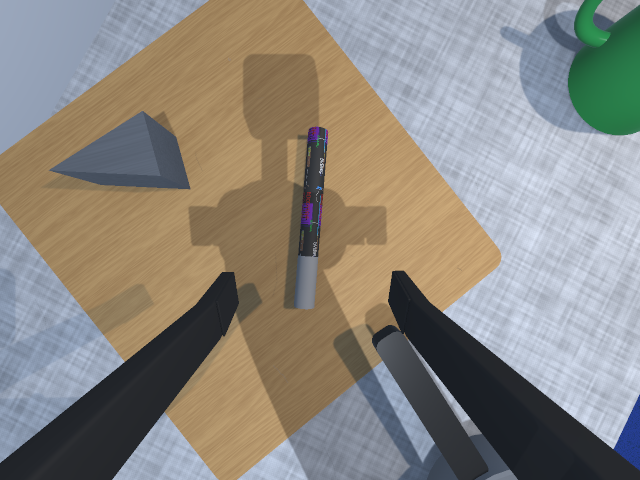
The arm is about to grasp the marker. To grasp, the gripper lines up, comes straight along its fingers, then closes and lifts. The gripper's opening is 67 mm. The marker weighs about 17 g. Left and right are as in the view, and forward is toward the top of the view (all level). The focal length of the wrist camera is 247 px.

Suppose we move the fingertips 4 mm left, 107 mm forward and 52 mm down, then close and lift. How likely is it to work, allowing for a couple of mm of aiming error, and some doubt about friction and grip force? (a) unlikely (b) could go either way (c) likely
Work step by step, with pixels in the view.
Open fingertips: (256, 109) and (358, 109)
Their height above the table: 44 mm
Way in: clear.
Between the pads: nothing. They close 59 mm to the side of it.
Answer: a

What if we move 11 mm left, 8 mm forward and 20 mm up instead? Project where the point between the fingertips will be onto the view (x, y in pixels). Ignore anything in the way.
(282, 273)

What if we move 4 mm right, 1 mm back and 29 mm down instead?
(321, 280)
